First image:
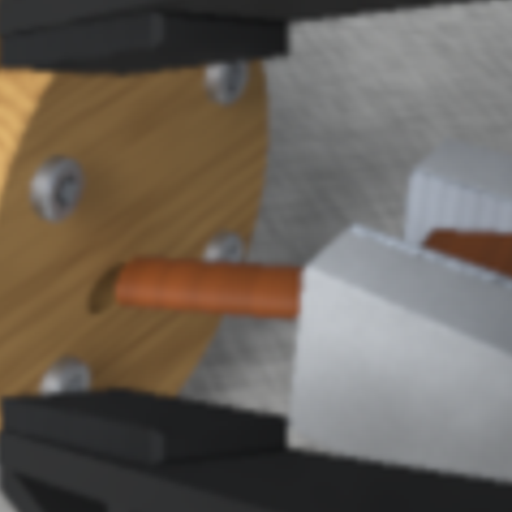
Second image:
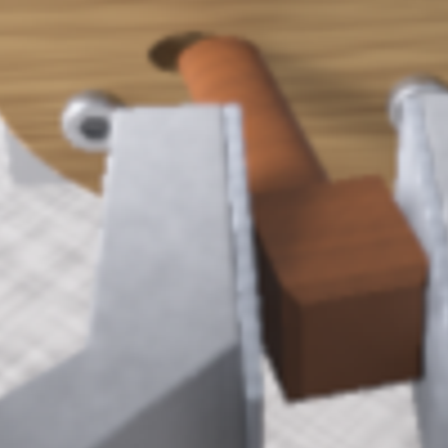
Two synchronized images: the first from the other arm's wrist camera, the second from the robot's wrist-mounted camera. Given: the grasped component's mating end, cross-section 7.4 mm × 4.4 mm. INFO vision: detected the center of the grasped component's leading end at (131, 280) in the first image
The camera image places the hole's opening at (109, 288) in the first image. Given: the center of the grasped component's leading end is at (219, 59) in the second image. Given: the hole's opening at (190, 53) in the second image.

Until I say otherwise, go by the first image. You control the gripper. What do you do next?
Swing the grasped component's back end 13° toward the bottom of the picture and 3° toward the viewer, pivoting on its leading end. Shift the grasped component 0.0014 m toward the bottom of the picture and 0.0021 m toward the viewer. Then push it straight in.
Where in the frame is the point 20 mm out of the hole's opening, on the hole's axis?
(284, 349)
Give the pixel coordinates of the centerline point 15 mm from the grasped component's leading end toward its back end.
(271, 291)
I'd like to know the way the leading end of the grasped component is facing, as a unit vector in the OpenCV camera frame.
[-0.89, -0.05, 0.46]
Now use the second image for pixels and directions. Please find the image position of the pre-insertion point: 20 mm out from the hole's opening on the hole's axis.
(199, 201)
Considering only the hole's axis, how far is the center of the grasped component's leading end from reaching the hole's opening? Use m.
0.0009 m
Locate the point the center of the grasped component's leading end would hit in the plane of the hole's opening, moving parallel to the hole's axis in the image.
(219, 53)
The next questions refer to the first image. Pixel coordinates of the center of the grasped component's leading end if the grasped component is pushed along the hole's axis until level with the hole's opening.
(123, 278)
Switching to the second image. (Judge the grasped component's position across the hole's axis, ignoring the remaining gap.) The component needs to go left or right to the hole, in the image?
Left
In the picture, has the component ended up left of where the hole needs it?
No
